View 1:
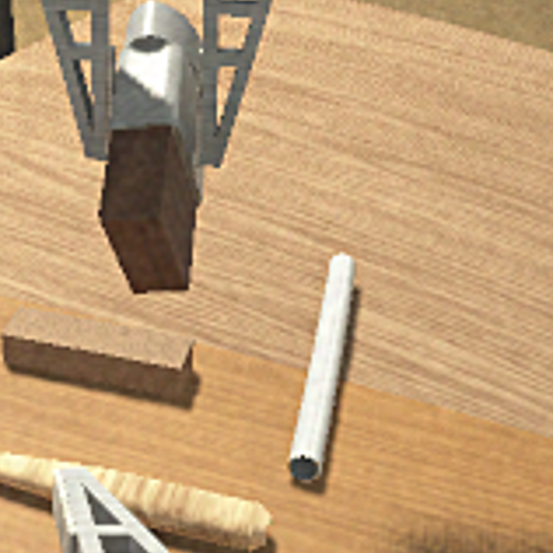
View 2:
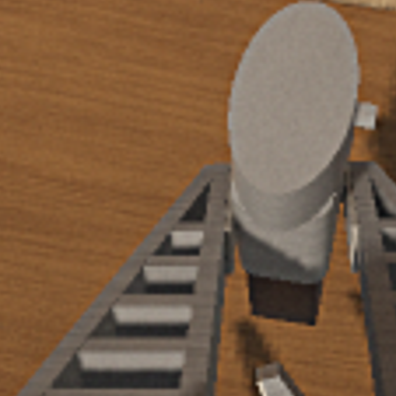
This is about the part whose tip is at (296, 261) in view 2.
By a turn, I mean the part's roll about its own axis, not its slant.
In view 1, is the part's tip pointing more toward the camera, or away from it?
toward
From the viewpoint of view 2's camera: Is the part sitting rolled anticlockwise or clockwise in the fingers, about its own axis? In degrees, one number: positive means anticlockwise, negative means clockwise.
-11
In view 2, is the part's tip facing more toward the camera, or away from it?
away
